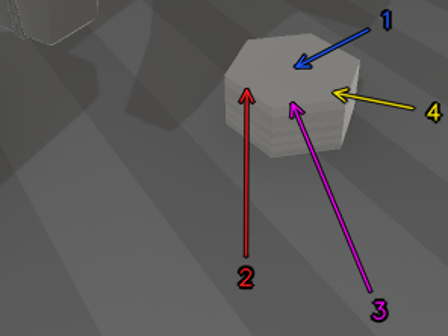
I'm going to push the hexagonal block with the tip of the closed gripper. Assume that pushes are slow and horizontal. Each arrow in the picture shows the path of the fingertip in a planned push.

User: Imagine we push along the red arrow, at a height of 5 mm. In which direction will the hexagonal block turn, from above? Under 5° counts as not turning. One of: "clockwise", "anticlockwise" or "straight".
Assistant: clockwise

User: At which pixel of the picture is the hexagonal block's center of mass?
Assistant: [292, 92]

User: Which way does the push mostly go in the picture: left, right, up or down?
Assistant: up
